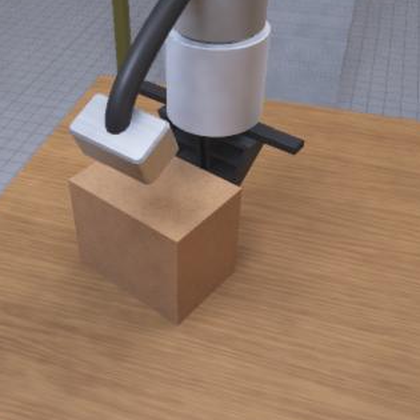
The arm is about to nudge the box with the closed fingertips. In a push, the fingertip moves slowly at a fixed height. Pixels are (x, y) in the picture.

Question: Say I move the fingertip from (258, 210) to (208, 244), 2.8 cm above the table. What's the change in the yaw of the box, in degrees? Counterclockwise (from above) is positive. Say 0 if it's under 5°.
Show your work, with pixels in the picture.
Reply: In the picture, it goes mostly left.
The center of mass is at (155, 227). Projected to the push's height, it's at (155, 238).
The push's line passes below the center of mass.
Pushing left, below the center of mass, turns it clockwise.
Answer: -9
